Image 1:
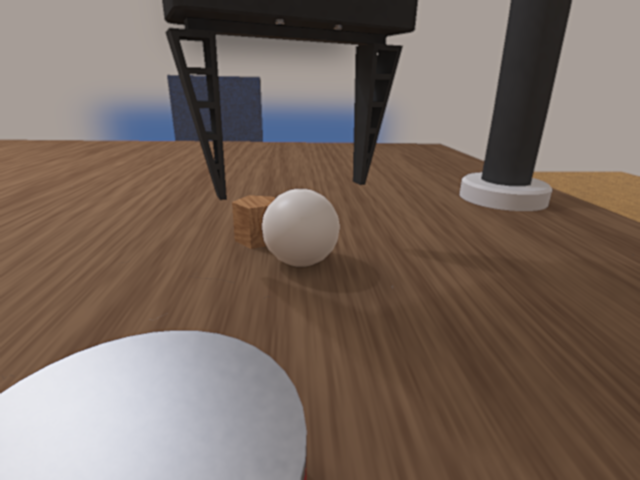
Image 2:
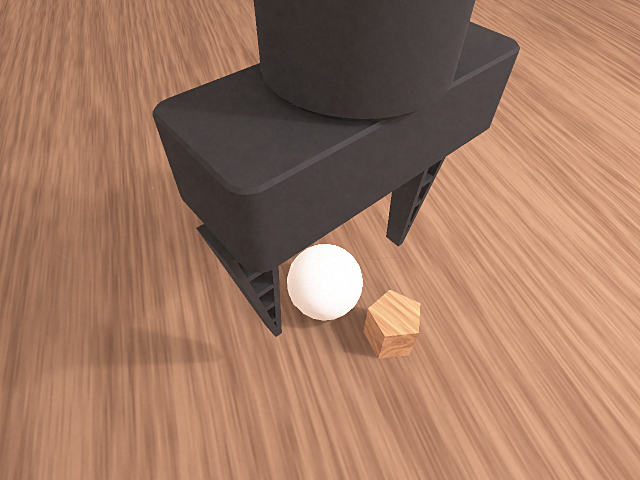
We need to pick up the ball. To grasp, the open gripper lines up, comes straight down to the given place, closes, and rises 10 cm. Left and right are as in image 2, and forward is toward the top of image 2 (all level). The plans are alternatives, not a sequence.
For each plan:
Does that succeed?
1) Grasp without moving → No
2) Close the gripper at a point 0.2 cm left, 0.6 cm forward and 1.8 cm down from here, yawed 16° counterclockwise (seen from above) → Yes
